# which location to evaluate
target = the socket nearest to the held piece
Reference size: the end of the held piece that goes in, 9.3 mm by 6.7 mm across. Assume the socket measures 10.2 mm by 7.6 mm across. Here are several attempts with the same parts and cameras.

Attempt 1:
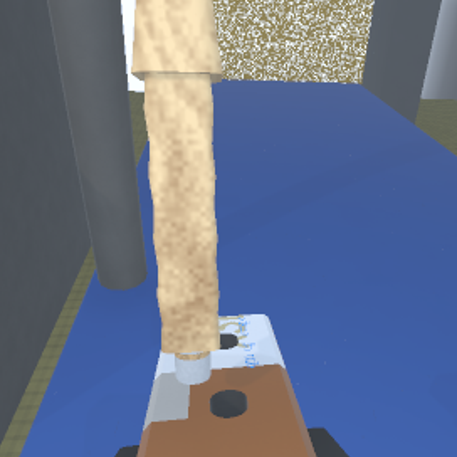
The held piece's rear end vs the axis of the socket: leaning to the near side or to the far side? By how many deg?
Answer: near side, 1°
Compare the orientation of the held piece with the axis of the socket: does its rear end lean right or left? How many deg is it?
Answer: right, 1°
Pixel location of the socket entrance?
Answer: (228, 403)
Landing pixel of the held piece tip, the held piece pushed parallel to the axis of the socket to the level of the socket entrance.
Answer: (196, 403)

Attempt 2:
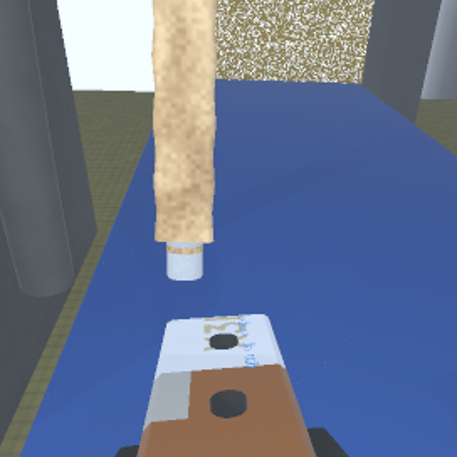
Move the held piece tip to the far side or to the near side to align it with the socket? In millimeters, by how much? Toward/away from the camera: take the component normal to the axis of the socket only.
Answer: near side, 6.7 mm
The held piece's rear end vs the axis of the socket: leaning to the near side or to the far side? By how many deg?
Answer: 0°
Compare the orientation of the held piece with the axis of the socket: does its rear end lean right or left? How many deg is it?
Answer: right, 4°
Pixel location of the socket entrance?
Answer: (228, 403)
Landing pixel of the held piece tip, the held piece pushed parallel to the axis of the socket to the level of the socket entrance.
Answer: (193, 389)

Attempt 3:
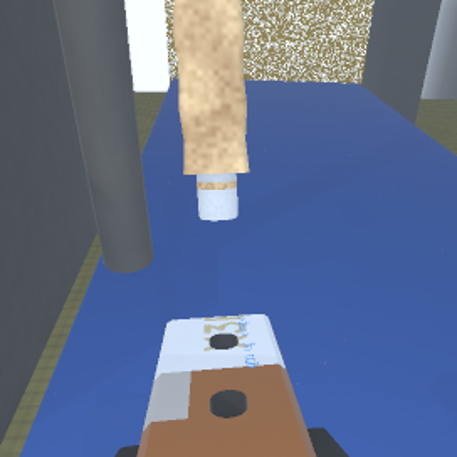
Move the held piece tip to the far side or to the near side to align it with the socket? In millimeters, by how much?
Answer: 0.0 mm
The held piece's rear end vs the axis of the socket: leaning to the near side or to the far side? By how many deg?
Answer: 0°
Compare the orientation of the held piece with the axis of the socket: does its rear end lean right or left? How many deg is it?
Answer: 0°
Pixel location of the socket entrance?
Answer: (228, 403)
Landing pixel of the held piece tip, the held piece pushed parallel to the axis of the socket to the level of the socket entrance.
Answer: (228, 403)
